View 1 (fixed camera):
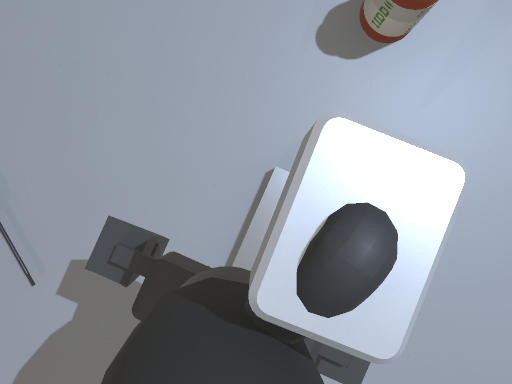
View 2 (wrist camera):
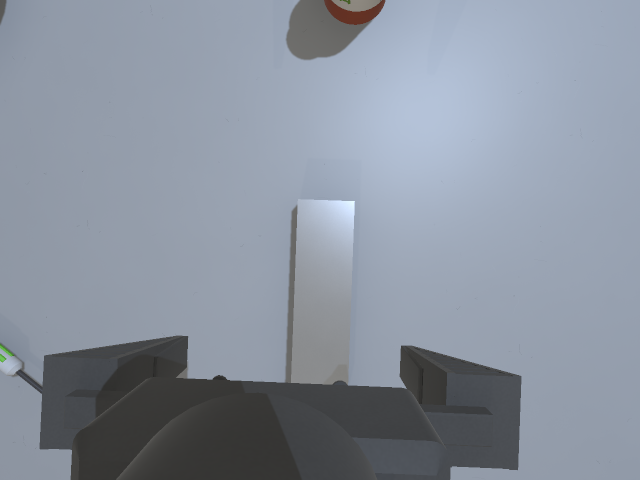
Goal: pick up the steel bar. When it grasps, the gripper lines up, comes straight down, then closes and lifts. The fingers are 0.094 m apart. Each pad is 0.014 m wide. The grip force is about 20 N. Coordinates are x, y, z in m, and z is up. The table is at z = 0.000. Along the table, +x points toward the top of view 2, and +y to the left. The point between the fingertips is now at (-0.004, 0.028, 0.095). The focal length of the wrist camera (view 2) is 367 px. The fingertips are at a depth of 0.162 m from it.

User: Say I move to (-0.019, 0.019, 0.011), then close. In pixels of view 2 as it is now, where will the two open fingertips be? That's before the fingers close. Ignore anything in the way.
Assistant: (246, 337) and (385, 343)

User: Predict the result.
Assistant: It's held firmly, and lifts cleanly.

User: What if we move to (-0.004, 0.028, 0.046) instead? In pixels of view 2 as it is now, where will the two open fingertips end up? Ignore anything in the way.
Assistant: (218, 326) and (381, 333)

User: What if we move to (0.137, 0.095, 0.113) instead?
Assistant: (5, 9) and (240, 19)
